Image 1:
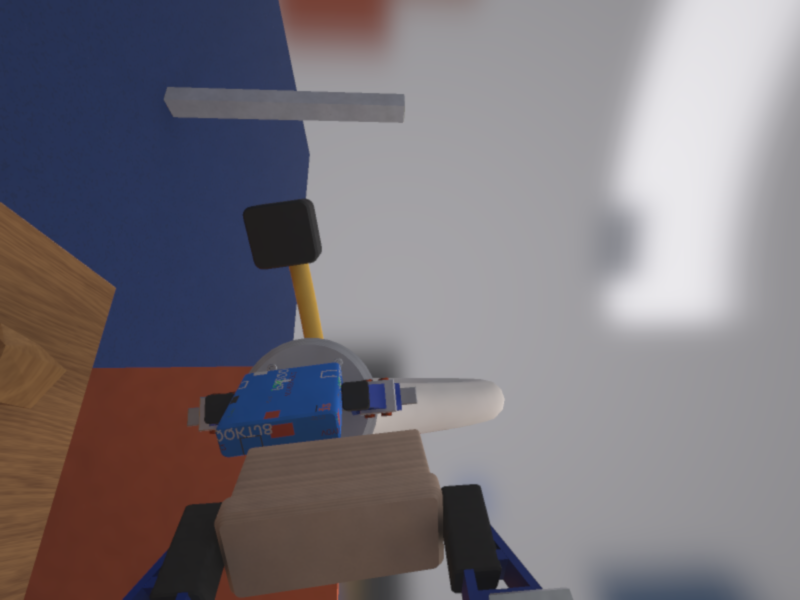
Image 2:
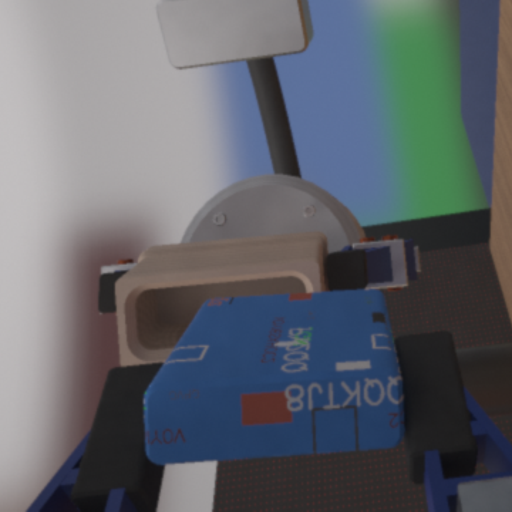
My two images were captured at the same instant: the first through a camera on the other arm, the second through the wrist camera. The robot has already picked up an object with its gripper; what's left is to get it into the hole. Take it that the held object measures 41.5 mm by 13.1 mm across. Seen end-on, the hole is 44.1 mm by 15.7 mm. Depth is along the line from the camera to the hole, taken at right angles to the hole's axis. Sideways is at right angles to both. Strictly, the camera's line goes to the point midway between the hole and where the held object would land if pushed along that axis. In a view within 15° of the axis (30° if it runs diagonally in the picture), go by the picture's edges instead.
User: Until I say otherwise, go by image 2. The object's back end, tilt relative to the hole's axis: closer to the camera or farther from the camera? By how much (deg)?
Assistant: 0.0°

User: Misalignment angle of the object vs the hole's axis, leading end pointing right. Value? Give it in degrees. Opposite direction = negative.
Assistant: 0.0

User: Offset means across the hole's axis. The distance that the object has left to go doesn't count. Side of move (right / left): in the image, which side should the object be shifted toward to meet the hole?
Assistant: Left

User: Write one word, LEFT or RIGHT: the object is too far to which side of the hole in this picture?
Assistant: RIGHT

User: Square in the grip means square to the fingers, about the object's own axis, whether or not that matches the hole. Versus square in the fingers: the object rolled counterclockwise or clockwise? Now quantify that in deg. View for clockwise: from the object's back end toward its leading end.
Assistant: Clockwise, 2.7°

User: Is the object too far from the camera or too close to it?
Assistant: Too close to the camera, by 12.0 mm.

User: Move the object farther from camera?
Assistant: Yes

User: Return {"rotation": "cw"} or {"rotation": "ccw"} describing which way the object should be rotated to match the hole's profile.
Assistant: {"rotation": "ccw"}
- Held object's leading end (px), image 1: (279,435)
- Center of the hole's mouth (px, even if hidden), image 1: (338,470)
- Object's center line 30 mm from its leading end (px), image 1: (291,391)
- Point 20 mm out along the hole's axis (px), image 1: (340,431)
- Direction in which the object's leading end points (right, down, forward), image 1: [0.11, 0.29, -0.95]
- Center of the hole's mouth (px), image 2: (220,315)
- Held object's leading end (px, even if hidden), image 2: (295,321)
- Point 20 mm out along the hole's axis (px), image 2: (201,350)
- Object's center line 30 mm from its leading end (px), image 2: (281,389)
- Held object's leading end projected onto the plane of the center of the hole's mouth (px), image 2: (300,294)
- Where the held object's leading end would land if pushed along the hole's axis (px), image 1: (269,469)
